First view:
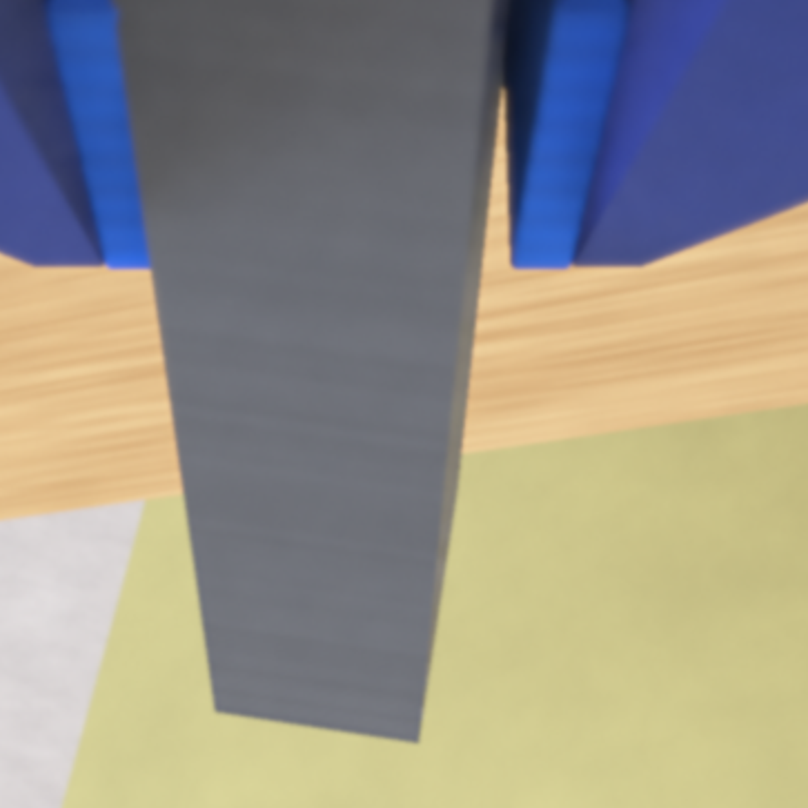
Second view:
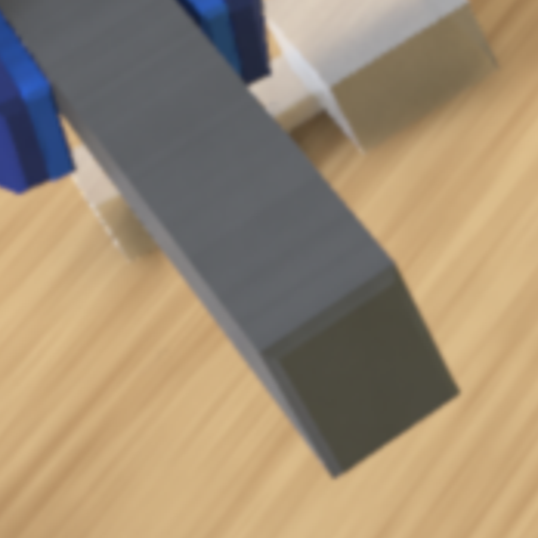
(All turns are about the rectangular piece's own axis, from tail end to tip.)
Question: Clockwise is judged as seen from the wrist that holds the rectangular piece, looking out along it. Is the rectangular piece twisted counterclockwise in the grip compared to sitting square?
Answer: No
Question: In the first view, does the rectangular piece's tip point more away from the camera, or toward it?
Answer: Away
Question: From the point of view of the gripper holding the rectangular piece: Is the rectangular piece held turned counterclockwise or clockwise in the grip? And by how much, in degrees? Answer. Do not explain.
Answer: 9° clockwise
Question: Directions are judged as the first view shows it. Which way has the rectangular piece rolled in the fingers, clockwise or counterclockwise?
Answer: Clockwise
